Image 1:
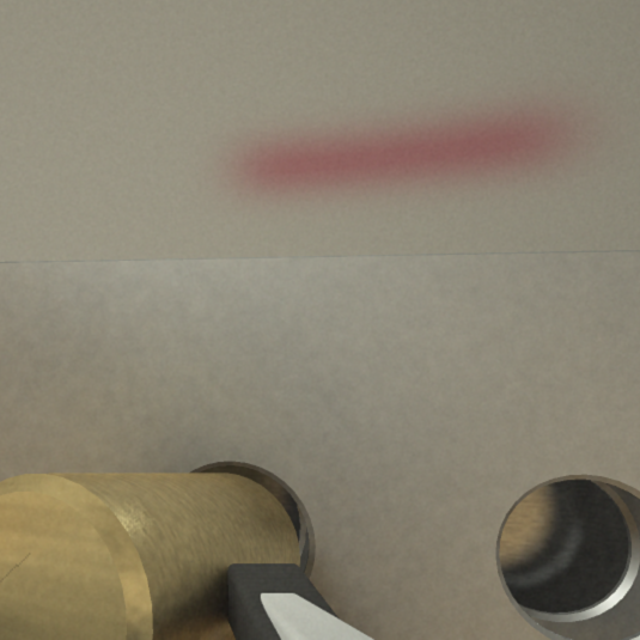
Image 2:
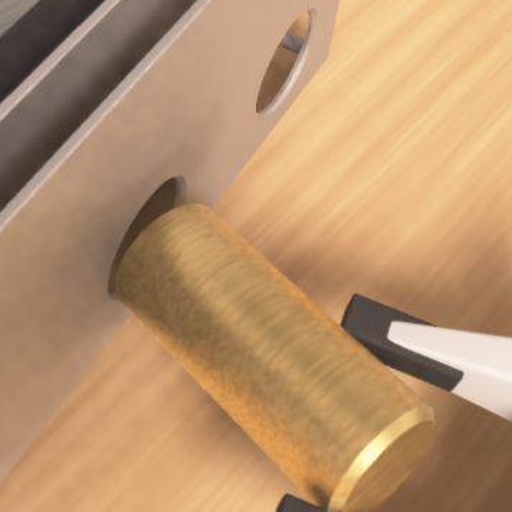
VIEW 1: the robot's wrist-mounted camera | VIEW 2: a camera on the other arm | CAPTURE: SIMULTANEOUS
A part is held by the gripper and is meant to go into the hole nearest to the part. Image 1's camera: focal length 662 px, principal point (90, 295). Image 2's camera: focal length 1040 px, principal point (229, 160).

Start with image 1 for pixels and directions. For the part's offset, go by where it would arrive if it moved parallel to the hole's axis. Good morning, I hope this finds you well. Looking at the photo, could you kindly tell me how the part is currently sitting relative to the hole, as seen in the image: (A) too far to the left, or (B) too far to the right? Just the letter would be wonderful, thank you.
A
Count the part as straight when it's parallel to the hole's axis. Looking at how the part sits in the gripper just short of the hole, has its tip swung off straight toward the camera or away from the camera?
Its tip has swung 10° away from the camera.
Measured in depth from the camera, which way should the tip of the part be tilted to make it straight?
Toward the camera
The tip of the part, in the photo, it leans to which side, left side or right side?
right
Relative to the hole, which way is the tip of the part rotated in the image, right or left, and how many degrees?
Right, 18 degrees
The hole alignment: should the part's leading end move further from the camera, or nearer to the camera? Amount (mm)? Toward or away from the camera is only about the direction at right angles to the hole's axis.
0 mm
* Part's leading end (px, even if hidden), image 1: (228, 547)
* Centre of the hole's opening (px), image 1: (233, 541)
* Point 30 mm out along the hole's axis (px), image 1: (237, 591)
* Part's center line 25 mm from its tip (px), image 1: (182, 561)
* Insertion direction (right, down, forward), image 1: [0.19, 0.09, 0.98]
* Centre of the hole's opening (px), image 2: (148, 238)
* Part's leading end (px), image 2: (162, 251)
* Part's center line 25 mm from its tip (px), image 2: (231, 318)
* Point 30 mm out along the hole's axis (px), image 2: (258, 300)
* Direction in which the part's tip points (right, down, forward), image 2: [-0.64, -0.54, 0.54]
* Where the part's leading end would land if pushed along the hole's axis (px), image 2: (145, 242)
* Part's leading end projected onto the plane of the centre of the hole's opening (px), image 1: (227, 541)
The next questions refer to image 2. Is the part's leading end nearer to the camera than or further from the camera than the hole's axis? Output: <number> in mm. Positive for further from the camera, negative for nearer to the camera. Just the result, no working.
0
